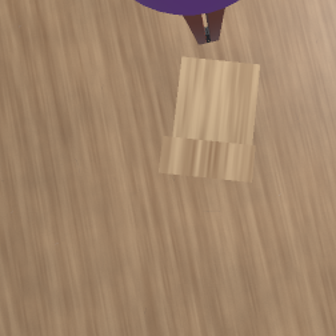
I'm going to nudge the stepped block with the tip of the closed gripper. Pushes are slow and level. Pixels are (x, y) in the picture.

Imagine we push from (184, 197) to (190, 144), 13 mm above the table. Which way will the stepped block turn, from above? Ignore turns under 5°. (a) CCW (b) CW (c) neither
b
